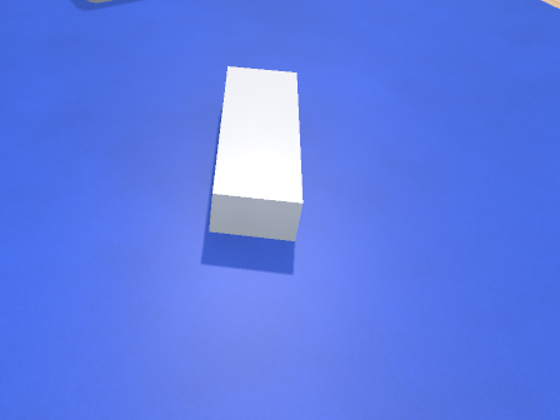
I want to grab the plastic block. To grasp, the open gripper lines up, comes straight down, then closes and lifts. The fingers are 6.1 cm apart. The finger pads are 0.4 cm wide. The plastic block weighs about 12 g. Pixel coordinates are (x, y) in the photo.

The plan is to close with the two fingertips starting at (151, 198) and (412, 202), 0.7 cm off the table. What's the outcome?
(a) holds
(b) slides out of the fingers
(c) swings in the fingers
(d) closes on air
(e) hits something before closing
a
